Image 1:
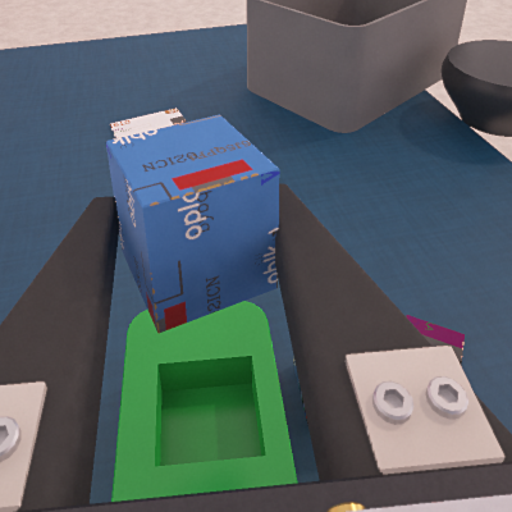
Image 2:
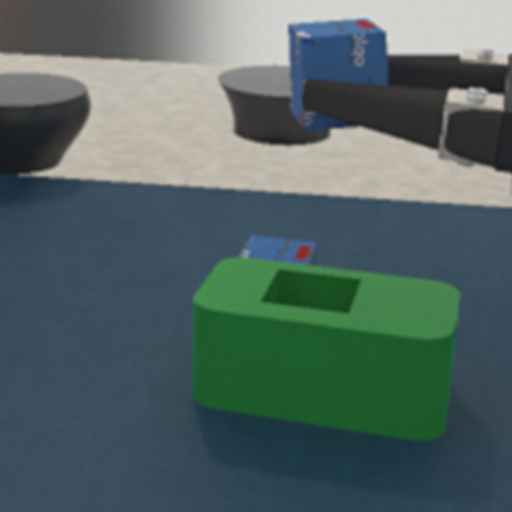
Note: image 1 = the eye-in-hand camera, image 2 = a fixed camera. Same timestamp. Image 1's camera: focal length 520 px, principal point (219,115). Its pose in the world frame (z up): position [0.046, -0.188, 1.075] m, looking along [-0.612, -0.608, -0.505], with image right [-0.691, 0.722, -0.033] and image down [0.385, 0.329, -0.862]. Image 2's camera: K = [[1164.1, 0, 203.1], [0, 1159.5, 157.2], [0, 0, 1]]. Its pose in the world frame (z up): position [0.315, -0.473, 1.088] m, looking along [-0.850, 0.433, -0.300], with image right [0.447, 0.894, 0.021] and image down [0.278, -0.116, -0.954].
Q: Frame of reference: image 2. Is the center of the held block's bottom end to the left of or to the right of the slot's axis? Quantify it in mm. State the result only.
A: 5.8 mm right
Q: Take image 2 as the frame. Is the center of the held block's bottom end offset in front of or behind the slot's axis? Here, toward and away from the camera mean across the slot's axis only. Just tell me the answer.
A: In front
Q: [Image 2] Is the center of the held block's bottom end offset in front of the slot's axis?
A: Yes
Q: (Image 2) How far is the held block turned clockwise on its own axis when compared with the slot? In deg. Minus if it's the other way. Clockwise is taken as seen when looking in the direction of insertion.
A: -20
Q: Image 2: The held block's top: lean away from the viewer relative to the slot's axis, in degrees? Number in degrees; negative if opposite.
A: 1
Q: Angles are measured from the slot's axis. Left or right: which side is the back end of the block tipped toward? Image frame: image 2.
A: Left
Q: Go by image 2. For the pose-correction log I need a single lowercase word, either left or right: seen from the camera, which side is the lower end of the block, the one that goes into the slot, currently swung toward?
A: right
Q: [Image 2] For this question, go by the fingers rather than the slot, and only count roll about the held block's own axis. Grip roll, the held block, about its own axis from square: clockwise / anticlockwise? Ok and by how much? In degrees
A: 20 degrees anticlockwise
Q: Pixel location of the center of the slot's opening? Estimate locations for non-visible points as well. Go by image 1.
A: (207,406)
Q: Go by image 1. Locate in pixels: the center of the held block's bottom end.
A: (195,269)
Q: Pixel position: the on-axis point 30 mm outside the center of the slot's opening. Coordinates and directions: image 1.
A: (202,344)
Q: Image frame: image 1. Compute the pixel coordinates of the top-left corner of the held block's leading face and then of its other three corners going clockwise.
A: (122,252), (224,220), (277,289), (158,334)
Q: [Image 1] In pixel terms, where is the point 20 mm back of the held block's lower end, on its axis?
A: (190,200)
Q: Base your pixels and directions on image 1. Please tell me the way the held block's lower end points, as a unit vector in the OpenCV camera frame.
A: [0.04, 0.90, 0.43]
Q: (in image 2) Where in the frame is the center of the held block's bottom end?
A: (338,118)
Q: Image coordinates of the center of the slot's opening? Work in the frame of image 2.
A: (312,290)
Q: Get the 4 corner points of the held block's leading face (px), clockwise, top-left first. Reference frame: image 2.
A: (291,111), (369,106), (388,125), (304,131)
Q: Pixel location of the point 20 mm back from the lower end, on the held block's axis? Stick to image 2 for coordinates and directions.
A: (336,62)
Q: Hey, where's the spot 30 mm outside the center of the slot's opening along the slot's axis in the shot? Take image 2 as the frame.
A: (316,213)
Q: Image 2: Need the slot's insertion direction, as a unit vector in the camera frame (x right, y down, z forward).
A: [-0.02, 0.95, 0.30]
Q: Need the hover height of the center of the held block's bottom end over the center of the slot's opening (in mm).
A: 66.1
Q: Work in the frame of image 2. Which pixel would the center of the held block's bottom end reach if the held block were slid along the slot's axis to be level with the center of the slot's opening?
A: (328,292)
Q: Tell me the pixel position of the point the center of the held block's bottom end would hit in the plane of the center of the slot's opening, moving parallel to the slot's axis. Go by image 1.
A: (208,425)
